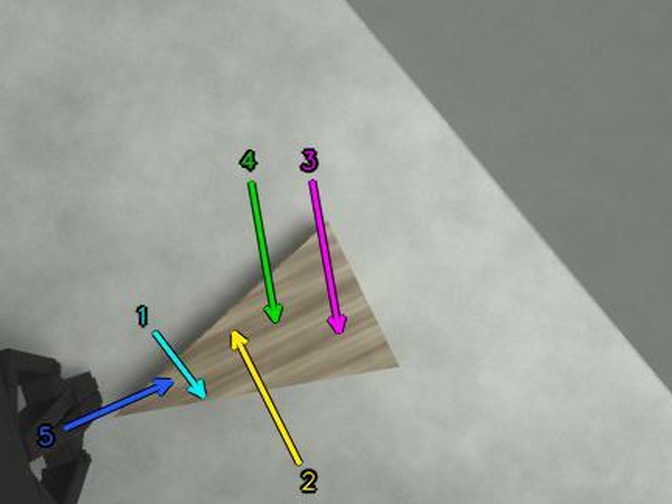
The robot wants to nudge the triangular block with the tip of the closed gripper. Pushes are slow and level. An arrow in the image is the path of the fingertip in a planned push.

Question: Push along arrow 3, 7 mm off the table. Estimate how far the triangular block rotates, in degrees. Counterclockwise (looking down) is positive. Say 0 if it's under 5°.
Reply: -45
